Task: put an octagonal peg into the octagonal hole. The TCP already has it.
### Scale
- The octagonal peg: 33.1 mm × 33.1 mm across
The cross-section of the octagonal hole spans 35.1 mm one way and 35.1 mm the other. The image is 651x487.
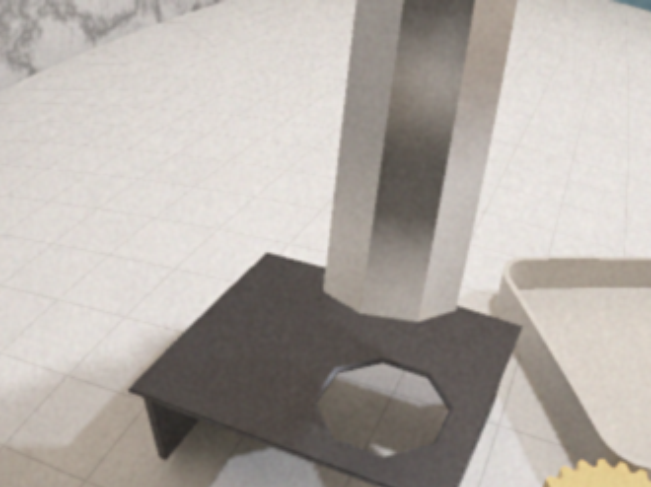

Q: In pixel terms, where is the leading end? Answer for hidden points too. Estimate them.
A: [390, 291]
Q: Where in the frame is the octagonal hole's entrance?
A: [383, 403]
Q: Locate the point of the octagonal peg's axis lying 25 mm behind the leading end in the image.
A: [404, 198]
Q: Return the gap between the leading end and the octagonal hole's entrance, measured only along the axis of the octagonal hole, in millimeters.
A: 33.0 mm
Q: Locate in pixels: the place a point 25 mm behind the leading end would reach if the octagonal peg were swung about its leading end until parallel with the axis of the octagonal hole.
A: [398, 204]
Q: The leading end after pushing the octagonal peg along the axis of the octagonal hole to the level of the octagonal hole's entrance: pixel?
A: [380, 384]
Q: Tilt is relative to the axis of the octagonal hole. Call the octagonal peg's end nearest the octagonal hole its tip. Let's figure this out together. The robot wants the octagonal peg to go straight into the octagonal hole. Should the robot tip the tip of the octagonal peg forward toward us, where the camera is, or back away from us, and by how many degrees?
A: Back away from us, 10 degrees.
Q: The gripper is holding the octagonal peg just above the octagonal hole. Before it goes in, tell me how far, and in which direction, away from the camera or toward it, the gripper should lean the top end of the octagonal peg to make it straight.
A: 10 degrees, toward the camera
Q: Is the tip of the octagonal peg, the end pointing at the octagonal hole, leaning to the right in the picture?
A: No
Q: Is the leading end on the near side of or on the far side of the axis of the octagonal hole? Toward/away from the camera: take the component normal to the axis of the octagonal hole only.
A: far side
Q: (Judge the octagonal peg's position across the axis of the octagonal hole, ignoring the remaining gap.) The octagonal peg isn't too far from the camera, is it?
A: Yes, it is.
